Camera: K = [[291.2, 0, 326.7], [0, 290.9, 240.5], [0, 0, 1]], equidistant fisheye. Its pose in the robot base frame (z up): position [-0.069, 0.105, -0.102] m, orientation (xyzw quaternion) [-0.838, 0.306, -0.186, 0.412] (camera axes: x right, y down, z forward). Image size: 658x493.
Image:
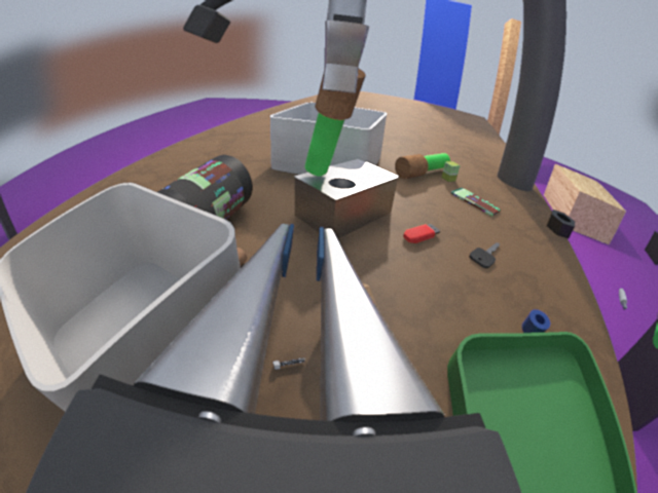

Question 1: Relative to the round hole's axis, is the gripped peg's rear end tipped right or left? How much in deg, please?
Right, 11°
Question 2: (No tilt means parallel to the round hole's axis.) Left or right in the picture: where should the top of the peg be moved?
Left
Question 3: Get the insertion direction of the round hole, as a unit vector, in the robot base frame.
[0.00, 0.00, -1.00]
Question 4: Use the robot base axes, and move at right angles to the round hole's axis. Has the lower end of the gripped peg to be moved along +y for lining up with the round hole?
No
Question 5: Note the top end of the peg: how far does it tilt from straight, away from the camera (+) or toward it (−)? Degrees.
-17°
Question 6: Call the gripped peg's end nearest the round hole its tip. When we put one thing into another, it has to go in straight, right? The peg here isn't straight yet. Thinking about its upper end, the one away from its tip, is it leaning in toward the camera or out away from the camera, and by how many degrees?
In toward the camera, 17 degrees.
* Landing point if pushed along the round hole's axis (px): x=316, y=173
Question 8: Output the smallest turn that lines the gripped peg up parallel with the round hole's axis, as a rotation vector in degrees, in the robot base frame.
[-20, 3, 0]
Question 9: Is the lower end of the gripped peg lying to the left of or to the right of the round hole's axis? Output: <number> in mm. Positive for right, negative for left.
-25
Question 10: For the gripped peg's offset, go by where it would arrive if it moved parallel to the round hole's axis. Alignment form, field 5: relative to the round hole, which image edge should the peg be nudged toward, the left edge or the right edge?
Right edge
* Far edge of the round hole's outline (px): x=342, y=177
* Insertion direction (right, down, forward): [-0.06, 0.80, 0.59]
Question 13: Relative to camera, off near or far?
Far
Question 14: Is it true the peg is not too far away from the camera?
No
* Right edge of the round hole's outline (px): x=356, y=184
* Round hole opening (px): x=342, y=183
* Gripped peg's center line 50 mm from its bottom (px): x=329, y=124
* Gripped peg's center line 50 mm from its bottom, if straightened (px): x=319, y=117
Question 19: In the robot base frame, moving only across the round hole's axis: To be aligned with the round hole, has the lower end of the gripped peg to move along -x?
No
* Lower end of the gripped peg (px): x=316, y=168
